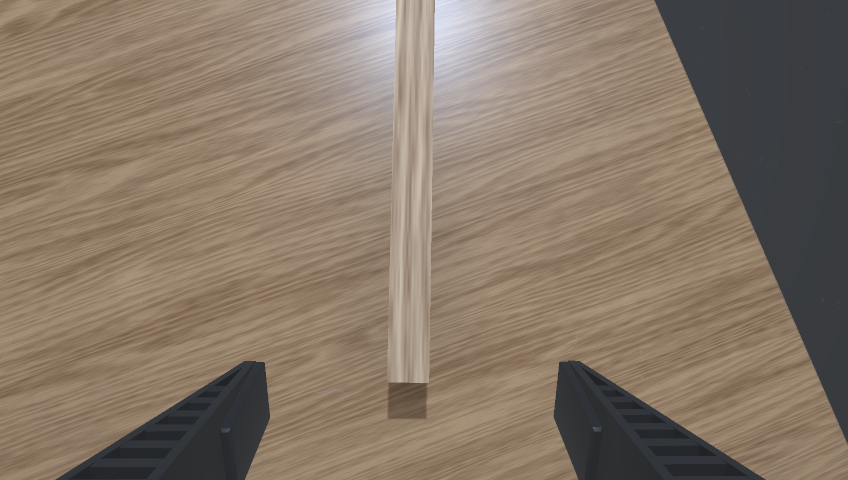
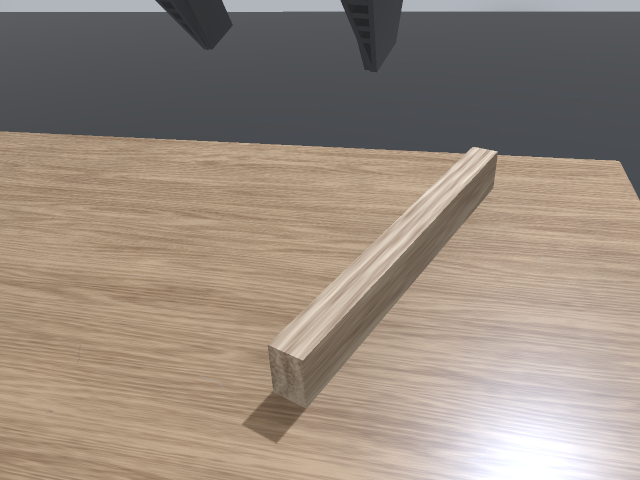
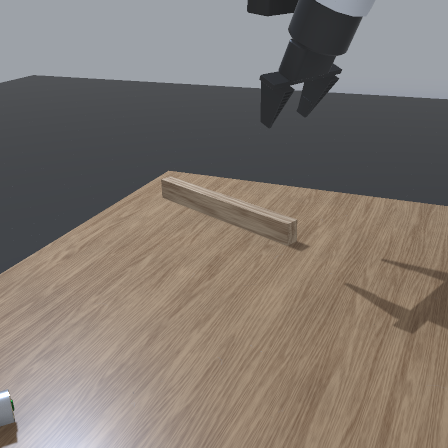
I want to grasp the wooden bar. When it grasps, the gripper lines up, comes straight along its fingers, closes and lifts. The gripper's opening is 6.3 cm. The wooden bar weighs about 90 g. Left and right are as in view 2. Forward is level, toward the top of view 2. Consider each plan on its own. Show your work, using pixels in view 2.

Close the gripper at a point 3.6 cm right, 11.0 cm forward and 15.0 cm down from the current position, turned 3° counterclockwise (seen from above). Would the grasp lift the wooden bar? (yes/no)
Open fingertips: [328, 229] and [417, 251]
Their height above the table: 0.9 cm
Way in: a finger hits the wooden bar at [411, 237].
Answer: no

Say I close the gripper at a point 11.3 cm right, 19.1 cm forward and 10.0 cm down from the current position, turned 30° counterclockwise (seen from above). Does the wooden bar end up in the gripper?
Open fingertips: [426, 117] and [515, 115]
Their height above the table: 5.9 cm
Way in: clear.
Between the pads: nothing. They close 2.8 cm short of it.
Answer: No

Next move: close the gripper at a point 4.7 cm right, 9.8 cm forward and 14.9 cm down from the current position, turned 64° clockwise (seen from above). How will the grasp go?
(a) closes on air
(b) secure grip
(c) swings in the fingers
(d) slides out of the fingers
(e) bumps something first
Open fingertips: [389, 277] and [390, 221]
Their height above the table: 1.0 cm
Way in: a finger hits the wooden bar at [364, 251].
Answer: e
